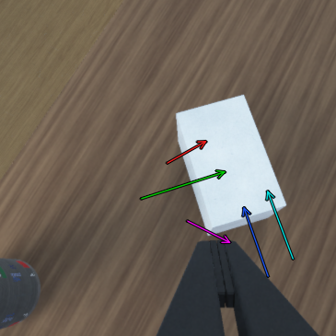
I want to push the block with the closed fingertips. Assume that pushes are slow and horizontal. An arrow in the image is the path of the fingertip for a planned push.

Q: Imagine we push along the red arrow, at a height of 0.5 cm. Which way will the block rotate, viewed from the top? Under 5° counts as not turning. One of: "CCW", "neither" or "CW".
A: CW
